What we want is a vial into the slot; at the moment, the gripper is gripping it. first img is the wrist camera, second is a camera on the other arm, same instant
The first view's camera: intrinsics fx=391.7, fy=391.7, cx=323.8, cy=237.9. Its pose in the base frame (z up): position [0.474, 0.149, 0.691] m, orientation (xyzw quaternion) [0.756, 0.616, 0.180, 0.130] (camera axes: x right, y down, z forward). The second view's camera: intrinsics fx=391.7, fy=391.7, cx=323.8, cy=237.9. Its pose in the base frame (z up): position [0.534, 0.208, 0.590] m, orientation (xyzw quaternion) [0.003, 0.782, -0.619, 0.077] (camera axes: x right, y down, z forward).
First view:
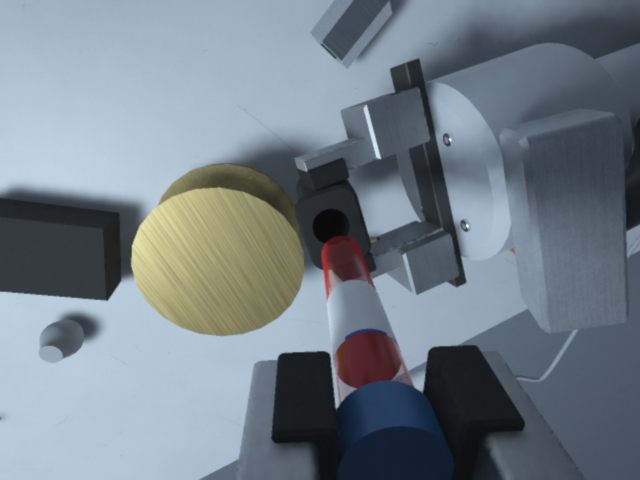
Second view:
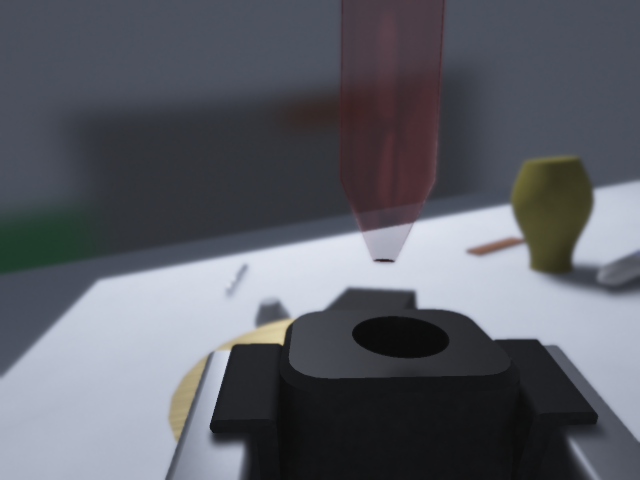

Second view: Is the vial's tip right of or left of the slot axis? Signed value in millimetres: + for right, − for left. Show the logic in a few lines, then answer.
Leading end at (384, 261), slot at (399, 334)
Gap along the axis ≈ 11.0 mm
Pushed straight in, it lands at (382, 337)
Its miss has a component of 17.4 px left
Scale that way ≈ 7.2 px/mm
Offset = 17.4 / 7.2 = 2.4 mm
So: -2.4

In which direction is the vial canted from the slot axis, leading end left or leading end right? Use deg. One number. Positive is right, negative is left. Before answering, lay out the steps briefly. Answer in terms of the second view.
Leading end at (384, 261)
20 mm back along its center line: (388, 105)
If it were straight, that would be at (387, 105)
The difference has a component of 1.2 px right
At about 8.15 px/mm, that's 1.2 / 8.15 = 0.1 mm
Its rear end leans asin(0.1 / 20) = 0° that way
So: 0

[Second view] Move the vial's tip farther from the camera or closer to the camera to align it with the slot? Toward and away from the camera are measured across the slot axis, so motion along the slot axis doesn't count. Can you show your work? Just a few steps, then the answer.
The second view: leading end at (384, 261), slot at (399, 334)
The first view: leading end at (338, 242), slot at (331, 226)
Let g be the gap along the axis, d the offset away from the second view's camera, and s the offset to the right in the second view
s ≈ -2.4 mm
In the second view it looks 9.4 mm out along the axis: 0.91 g + 0.42 d + 0.01 s = 9.4
In the first view it looks 1.1 mm across the axis (right is positive): -0.99 d + 0.12 s = 1.1
Solving: g = 11.0 mm, d = -1.4 mm
So: farther
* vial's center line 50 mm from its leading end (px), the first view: (357, 319)
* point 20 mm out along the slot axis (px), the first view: (335, 245)
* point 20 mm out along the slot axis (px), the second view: (404, 193)
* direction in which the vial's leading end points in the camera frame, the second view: [0.00, 0.98, 0.19]
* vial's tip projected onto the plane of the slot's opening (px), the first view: (335, 232)

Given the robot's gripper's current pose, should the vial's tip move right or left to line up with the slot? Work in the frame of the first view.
left
